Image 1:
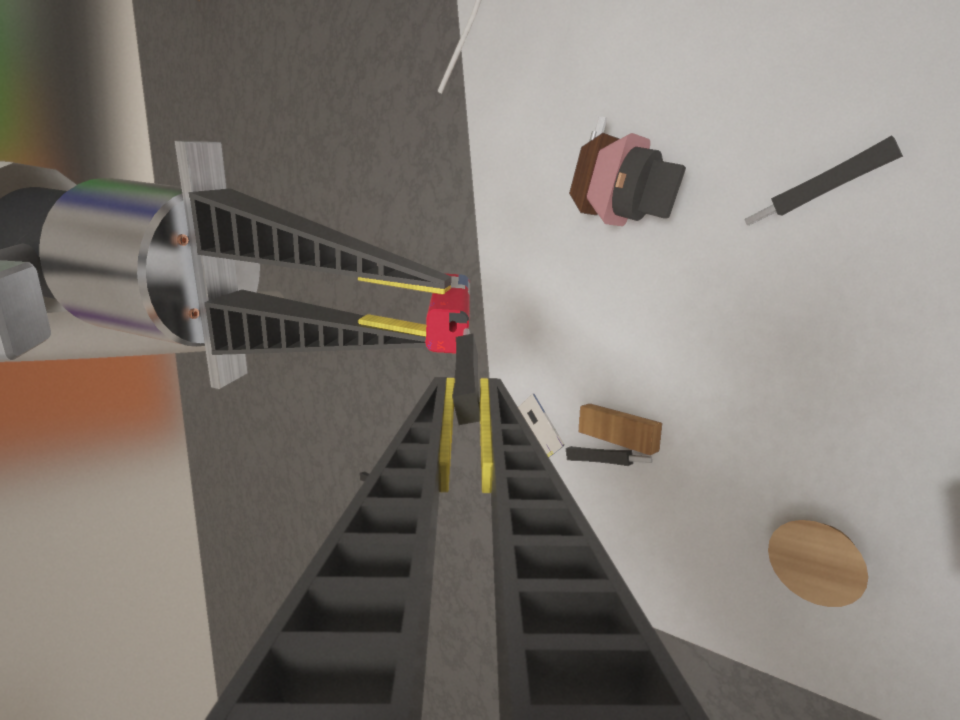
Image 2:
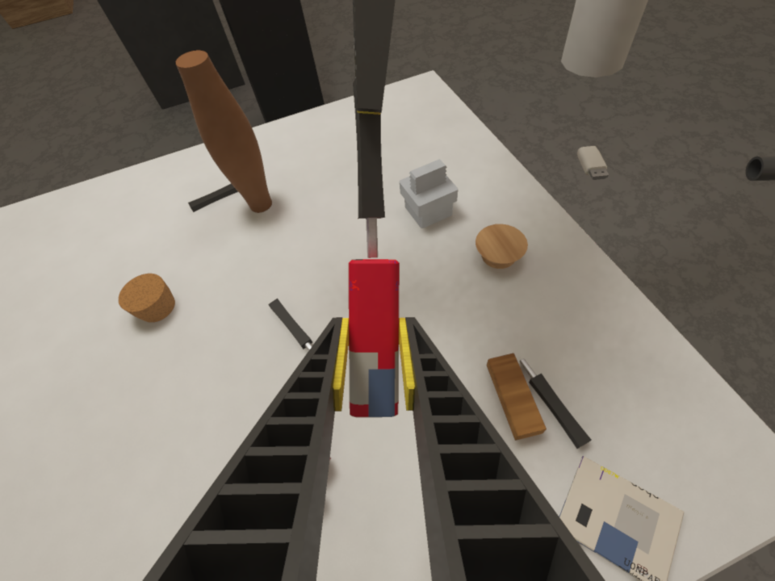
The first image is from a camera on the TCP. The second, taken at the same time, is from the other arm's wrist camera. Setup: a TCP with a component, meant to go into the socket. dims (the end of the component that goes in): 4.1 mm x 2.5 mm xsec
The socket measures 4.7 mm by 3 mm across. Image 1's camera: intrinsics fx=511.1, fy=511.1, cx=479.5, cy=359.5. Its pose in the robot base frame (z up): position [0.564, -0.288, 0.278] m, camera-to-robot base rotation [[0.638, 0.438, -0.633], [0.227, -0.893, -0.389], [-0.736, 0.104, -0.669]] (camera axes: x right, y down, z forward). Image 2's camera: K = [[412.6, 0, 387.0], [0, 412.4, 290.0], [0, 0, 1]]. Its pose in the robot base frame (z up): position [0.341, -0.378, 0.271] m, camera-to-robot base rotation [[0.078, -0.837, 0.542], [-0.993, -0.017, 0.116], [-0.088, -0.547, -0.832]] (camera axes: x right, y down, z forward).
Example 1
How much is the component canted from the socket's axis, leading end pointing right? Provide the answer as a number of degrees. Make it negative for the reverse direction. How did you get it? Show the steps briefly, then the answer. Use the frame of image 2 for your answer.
Leading end at (372, 257)
30 mm back along its center line: (369, 174)
If it were straight, that would be at (372, 174)
The difference has a component of 2.7 px left
At about 2.77 px/mm, that's 2.7 / 2.77 = 1.0 mm
Its rear end leans asin(1.0 / 30) = 2° that way, so its leading end points right
So: 2
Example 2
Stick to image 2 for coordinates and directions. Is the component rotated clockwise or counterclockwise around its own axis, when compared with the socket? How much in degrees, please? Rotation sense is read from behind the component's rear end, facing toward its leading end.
counterclockwise, 15°
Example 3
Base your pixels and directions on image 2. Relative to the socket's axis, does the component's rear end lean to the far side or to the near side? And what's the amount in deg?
0°
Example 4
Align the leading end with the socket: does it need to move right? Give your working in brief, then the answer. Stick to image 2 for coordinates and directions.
Leading end at (372, 257), socket at (366, 259)
Gap along the axis ≈ 0.5 mm
Pushed straight in, it lands at (372, 259)
Its miss has a component of 5.9 px right
Scale that way ≈ 2.76 px/mm
Offset = 5.9 / 2.76 = 2.1 mm
So: no
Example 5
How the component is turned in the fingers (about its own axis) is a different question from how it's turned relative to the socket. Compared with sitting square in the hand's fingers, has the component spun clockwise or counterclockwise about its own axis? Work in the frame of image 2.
counterclockwise
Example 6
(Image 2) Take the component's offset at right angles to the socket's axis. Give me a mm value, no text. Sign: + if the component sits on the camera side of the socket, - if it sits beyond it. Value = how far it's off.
-5.4
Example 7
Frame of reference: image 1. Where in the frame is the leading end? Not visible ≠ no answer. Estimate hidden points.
(466, 333)
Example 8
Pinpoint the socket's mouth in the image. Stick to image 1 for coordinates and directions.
(452, 326)
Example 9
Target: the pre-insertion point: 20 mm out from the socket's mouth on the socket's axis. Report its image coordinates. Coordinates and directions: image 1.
(450, 346)
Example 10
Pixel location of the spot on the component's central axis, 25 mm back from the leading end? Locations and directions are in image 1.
(467, 357)
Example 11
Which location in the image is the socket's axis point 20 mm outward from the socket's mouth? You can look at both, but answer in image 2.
(366, 202)
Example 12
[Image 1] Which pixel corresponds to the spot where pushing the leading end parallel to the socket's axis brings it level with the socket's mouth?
(466, 332)
